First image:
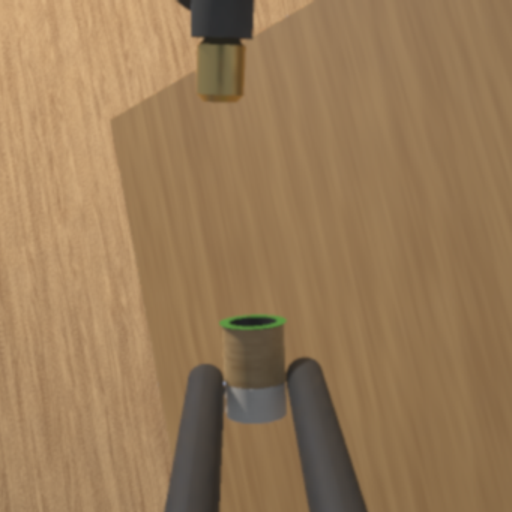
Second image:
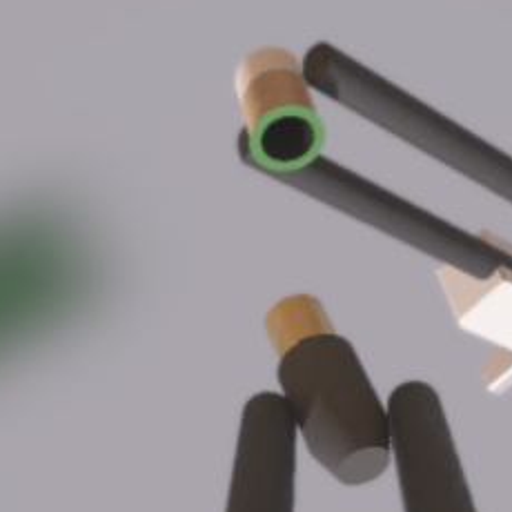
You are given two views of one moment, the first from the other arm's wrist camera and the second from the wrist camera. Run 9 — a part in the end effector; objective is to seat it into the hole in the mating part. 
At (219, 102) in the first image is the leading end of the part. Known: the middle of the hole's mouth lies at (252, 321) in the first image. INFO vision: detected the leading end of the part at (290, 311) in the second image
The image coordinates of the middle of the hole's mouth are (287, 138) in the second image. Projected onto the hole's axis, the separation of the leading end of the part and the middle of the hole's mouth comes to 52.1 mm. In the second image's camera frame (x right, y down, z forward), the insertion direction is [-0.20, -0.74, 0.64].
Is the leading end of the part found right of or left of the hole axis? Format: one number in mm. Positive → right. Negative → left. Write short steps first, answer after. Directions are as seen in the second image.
Tip at (290, 311), hole at (287, 138)
Gap along the axis ≈ 52.1 mm
Pushed straight in, it lands at (246, 143)
Its miss has a component of 41.1 px left
Scale that way ≈ 4.68 px/mm
Offset = 41.1 / 4.68 = 8.8 mm
Answer: -8.8
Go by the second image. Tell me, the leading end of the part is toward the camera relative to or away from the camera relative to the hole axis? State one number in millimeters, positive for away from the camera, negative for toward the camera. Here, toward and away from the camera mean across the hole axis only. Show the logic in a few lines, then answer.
The second image: tip at (290, 311), hole at (287, 138)
The first image: tip at (219, 102), hole at (252, 321)
Let g be the gap along the axis, d the offset away from the second image's camera, and s the offset to the right in the second image
s ≈ -8.8 mm
In the second image it looks 29.4 mm out along the axis: 0.6 g + 0.8 d + 0.02 s = 29.4
In the first image it looks 52.4 mm out along the axis: 0.98 g - 0.17 d - 0.13 s = 52.4
Solving: g = 52.0 mm, d = -2.0 mm
Answer: -2.0
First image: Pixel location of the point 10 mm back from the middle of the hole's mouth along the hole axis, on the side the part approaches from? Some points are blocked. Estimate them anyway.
(251, 281)
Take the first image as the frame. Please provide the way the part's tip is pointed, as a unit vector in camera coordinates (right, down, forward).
[-0.04, 0.93, 0.35]
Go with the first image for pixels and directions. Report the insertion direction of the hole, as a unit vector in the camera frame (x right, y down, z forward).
[0.05, 0.96, 0.26]
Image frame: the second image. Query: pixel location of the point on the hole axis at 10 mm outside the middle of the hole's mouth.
(296, 167)
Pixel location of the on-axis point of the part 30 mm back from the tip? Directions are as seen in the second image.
(347, 431)
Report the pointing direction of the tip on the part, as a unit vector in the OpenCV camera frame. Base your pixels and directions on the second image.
[-0.33, -0.71, 0.62]
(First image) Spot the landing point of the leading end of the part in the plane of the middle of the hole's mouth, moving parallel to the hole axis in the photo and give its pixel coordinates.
(230, 316)
